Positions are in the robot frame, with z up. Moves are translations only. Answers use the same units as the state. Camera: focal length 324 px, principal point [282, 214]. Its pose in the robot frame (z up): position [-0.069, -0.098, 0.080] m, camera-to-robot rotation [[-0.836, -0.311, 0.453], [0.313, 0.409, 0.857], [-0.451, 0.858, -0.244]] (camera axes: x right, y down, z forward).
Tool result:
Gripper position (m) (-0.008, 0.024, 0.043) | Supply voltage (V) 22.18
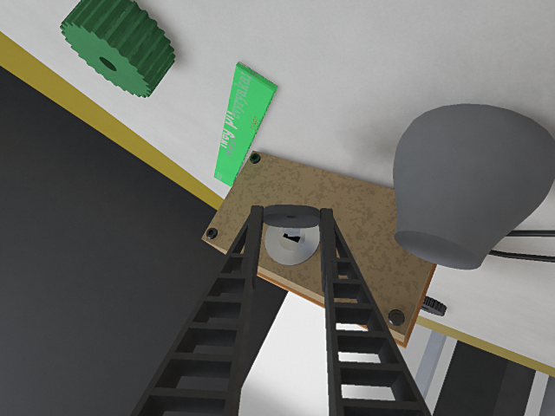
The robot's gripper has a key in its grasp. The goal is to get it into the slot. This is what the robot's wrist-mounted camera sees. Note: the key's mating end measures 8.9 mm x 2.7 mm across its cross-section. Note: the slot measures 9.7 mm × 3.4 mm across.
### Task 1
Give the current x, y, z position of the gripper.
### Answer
(-0.008, 0.024, 0.043)
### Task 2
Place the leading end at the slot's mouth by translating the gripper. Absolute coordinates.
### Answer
(-0.008, 0.027, 0.044)
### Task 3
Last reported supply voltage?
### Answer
22.18 V
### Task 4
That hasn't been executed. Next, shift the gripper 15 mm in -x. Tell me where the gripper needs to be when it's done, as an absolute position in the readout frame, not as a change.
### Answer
(-0.023, 0.024, 0.043)
